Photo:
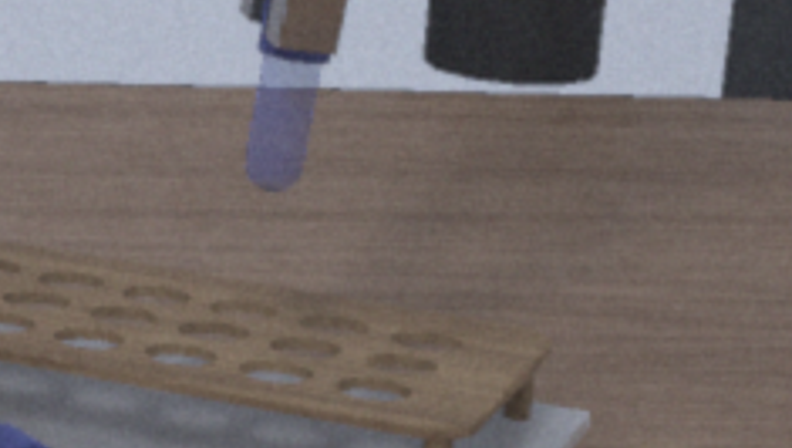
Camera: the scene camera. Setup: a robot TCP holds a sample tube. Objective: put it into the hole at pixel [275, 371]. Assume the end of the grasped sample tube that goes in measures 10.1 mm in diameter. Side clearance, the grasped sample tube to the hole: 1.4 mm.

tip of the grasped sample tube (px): x=269, y=190
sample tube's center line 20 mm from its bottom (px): x=289, y=79
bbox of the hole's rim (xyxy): [238, 360, 312, 382]
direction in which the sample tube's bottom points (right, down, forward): [-0.14, 0.96, 0.23]
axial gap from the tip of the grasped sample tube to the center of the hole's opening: 30 mm
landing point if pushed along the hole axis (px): x=255, y=351
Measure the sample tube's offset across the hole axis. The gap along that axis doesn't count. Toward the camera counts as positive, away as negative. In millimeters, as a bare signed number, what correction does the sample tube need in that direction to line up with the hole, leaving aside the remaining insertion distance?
11
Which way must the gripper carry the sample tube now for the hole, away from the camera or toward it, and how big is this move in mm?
Toward the camera, 11 mm.
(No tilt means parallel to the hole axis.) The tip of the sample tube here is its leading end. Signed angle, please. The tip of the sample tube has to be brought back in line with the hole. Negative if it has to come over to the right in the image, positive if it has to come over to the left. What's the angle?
-5°
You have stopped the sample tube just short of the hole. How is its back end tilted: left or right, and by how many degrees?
Right, 5°
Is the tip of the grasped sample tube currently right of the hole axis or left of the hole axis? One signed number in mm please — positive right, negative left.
-4
